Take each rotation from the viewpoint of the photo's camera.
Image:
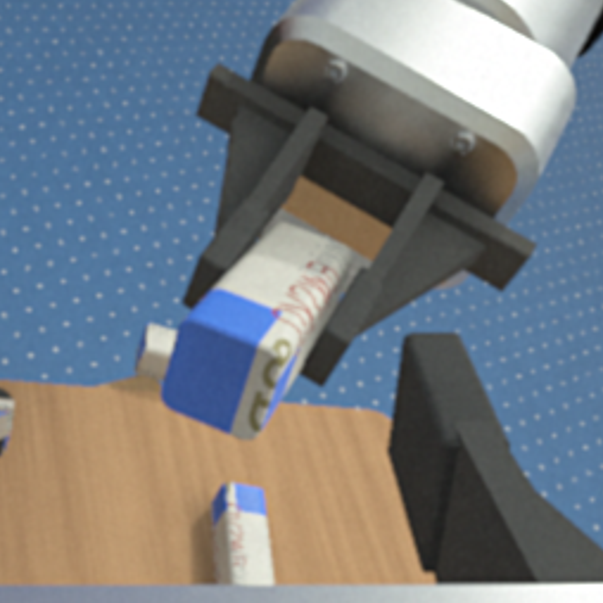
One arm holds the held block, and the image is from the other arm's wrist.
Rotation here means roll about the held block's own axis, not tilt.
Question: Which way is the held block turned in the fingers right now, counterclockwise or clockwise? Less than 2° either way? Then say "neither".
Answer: counterclockwise
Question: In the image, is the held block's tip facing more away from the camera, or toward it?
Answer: toward
